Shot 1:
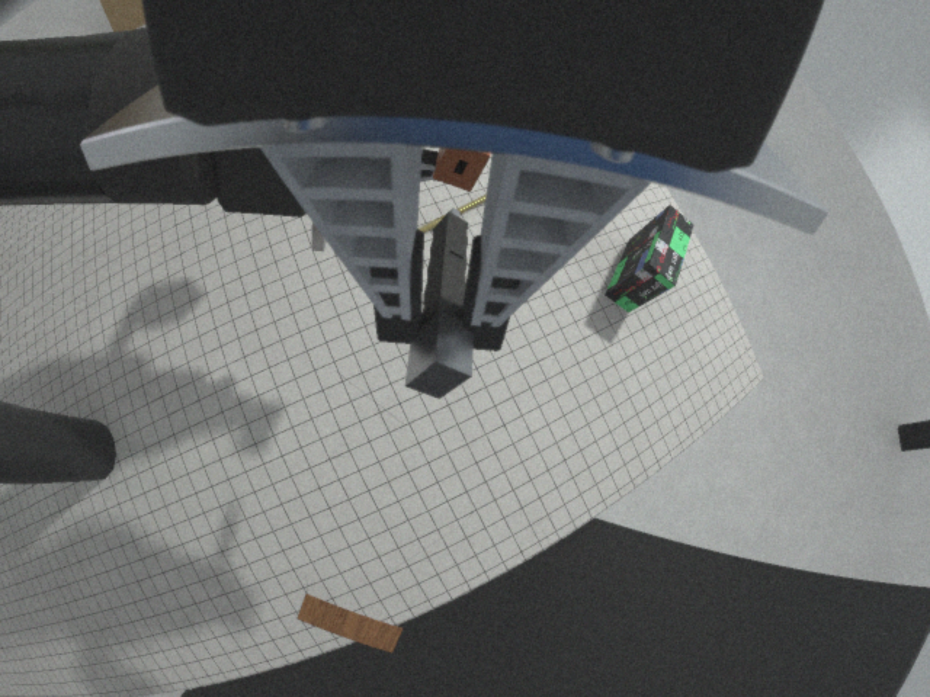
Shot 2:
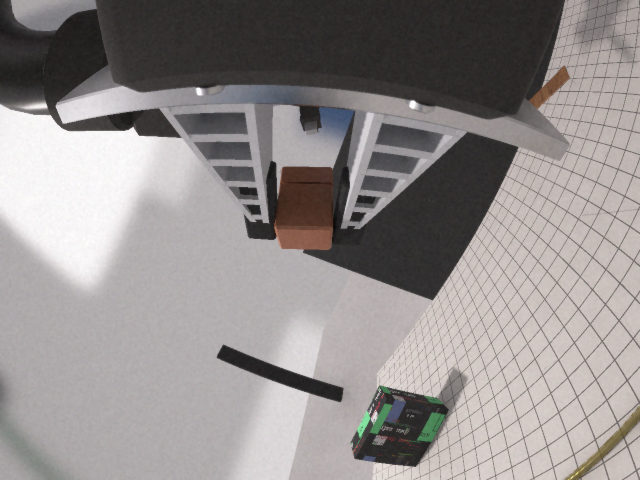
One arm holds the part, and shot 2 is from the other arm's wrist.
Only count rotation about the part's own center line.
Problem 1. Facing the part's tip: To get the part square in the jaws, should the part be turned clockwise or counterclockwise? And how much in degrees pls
clockwise, 30°

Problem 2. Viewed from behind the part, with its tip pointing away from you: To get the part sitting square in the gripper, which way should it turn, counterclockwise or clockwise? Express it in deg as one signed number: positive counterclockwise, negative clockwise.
30

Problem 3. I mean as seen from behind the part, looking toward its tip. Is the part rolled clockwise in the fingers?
yes
